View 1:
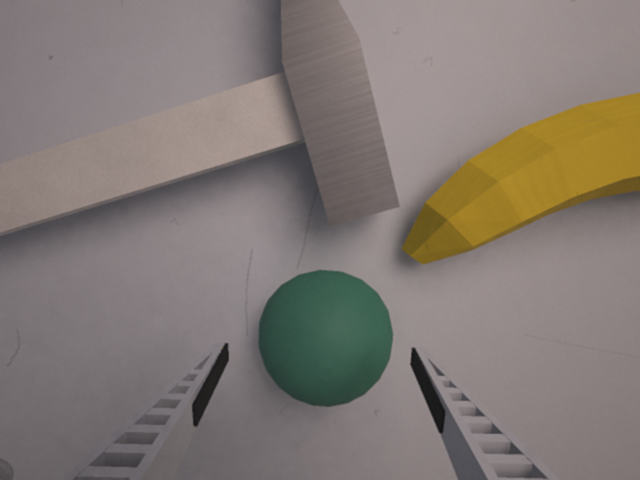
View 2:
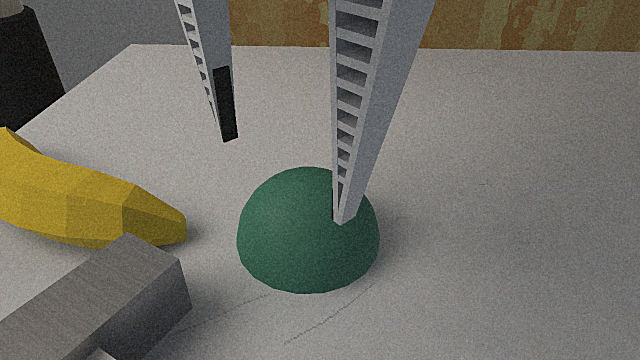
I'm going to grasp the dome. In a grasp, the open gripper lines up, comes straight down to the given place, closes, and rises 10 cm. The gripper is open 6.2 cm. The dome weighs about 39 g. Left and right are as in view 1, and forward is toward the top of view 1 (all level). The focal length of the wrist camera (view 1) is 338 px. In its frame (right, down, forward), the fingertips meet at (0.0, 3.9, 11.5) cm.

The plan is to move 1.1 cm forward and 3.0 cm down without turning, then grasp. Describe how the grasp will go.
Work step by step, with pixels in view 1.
Open fingertips: (246, 289) and (393, 292)
Their height above the table: 1.3 cm
Way in: clear.
The fingers overlap it by 0.8 cm from their tips.
They meet a corner or a slope.
That's too steep for friction to hold.
Answer: It slips out as the fingers close.
